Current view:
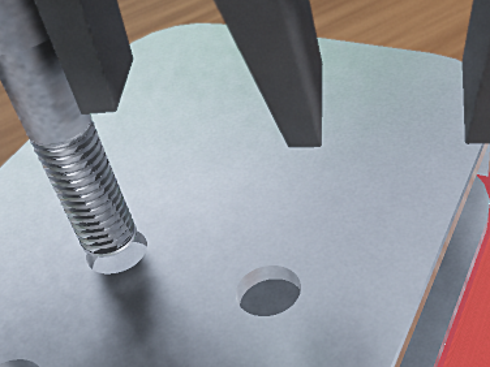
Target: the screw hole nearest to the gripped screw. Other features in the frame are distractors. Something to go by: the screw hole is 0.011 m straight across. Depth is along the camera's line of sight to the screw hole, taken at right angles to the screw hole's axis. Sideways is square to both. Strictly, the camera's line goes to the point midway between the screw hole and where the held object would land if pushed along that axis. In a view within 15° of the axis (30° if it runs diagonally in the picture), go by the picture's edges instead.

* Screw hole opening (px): [116, 250]
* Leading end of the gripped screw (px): [109, 238]
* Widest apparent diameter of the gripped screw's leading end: 56 px
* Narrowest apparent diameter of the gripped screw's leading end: 36 px
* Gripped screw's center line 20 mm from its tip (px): [70, 150]
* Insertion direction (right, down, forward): [0.09, 0.69, 0.72]
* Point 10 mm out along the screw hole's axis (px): [99, 210]
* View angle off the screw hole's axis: 47°
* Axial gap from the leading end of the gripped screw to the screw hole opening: 3.7 mm
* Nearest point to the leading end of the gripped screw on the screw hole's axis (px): [110, 236]
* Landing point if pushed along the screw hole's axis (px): [116, 252]
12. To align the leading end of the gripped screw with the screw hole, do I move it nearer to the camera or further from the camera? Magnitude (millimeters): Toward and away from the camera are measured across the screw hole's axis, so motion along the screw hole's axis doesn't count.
0.4 mm further
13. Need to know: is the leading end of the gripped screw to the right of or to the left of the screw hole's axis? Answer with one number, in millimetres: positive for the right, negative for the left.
-0.2
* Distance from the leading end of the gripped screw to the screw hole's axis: 0.5 mm
